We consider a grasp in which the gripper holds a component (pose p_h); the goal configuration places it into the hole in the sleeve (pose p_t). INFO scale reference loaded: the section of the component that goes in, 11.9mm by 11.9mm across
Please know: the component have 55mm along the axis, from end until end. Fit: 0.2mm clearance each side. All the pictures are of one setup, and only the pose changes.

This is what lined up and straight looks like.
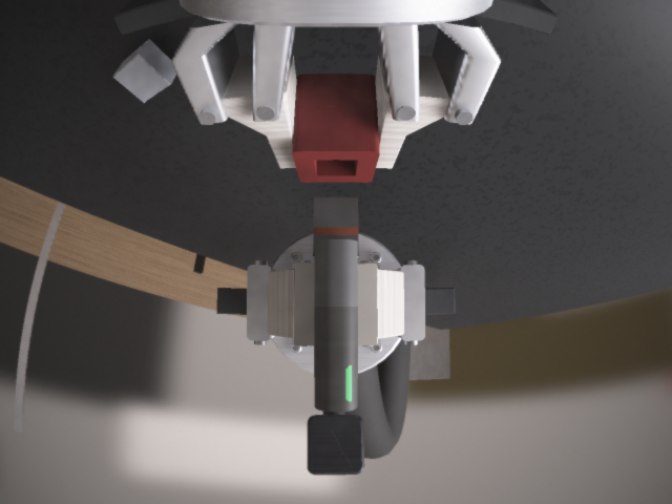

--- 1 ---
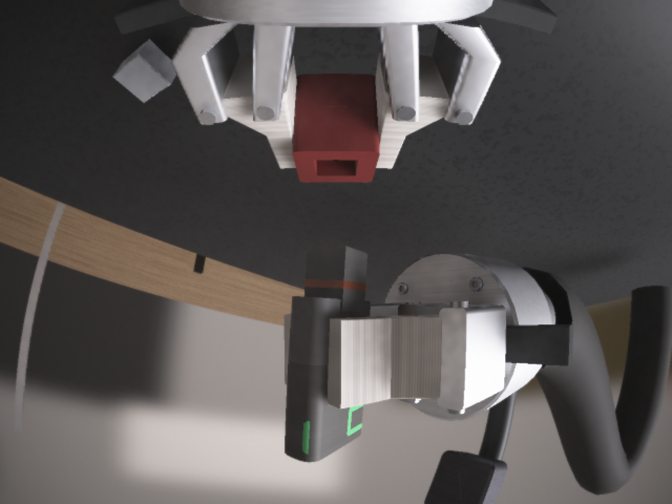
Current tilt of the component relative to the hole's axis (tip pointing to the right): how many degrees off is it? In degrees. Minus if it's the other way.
4

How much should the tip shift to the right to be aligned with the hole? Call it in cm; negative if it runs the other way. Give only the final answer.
-0.06

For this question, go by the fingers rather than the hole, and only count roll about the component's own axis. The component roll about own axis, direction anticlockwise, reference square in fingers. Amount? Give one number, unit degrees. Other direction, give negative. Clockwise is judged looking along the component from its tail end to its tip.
-22

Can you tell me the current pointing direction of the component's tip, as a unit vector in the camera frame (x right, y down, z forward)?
[0.06, -0.99, 0.15]

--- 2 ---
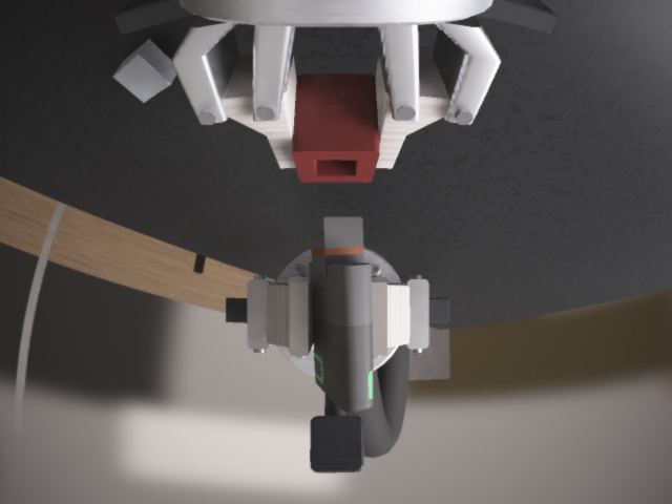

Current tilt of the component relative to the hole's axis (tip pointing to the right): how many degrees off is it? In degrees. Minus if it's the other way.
-2

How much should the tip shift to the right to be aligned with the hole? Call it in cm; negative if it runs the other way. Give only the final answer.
0.01

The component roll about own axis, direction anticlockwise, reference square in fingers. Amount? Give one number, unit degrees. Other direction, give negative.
-22

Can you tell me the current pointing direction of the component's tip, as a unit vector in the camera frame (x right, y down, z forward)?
[-0.04, -1.00, -0.02]

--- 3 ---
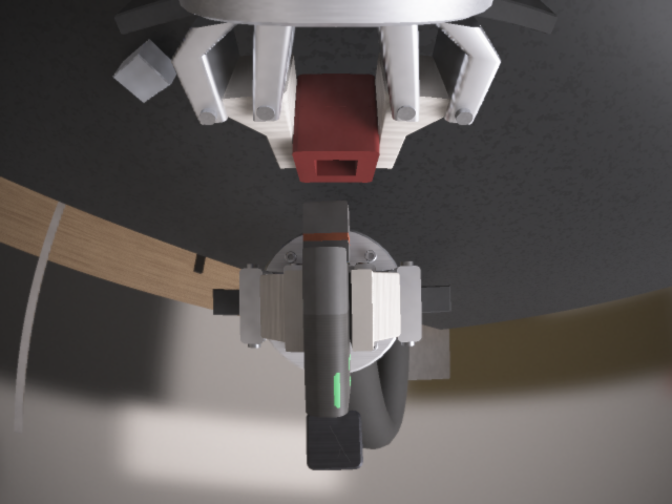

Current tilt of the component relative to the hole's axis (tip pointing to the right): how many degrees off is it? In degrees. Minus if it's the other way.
-1

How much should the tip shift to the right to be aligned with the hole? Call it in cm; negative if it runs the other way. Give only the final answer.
0.25

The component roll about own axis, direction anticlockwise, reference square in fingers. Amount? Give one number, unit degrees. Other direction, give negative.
4

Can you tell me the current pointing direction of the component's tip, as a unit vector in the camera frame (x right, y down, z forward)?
[-0.02, -0.99, 0.11]

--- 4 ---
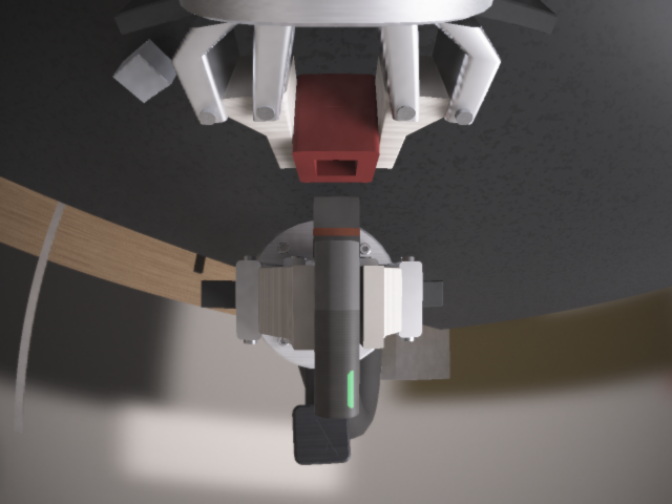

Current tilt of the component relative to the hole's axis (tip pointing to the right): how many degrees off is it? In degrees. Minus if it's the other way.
0

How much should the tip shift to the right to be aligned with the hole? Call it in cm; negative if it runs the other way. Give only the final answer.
-0.01

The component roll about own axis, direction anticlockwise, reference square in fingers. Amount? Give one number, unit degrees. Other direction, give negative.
5

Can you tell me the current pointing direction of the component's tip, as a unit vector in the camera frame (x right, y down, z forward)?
[0.00, -0.99, 0.14]

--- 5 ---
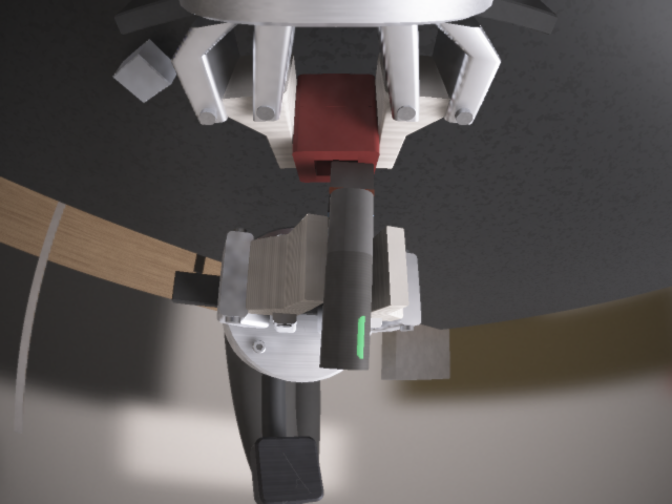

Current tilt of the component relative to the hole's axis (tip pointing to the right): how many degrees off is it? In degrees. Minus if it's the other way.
3

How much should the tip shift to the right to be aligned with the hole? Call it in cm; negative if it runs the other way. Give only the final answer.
-0.46

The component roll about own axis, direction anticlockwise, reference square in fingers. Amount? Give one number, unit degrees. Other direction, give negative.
19

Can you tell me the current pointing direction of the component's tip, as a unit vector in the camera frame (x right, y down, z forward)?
[0.06, -0.95, 0.32]

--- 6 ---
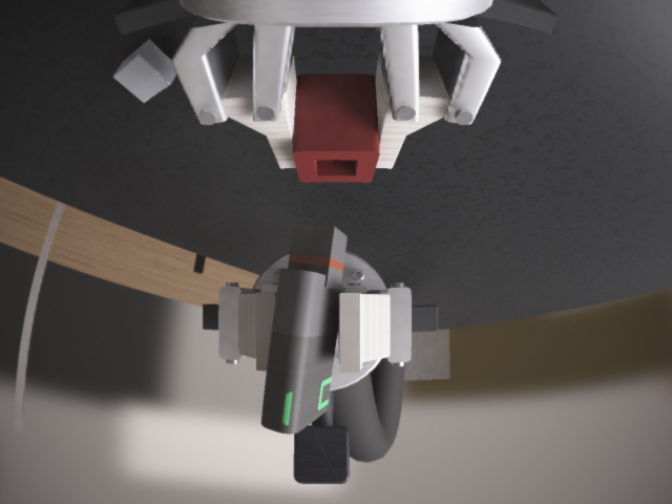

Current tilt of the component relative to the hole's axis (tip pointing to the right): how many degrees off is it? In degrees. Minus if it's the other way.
8

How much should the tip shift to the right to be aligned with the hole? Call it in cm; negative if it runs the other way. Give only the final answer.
0.40

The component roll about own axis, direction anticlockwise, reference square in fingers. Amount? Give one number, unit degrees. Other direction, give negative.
18

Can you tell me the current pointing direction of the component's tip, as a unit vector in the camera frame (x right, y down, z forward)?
[0.13, -0.98, 0.15]

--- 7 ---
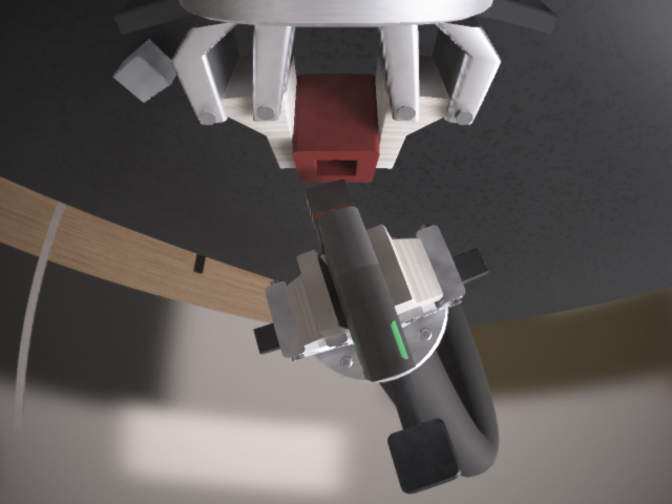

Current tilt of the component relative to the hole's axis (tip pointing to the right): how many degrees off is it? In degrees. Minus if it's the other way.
-17

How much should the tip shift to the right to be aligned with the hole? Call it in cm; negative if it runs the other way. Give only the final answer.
0.32

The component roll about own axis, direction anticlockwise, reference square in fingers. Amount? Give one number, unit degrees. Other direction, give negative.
-10

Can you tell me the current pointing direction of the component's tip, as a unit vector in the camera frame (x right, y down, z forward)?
[-0.30, -0.89, 0.33]
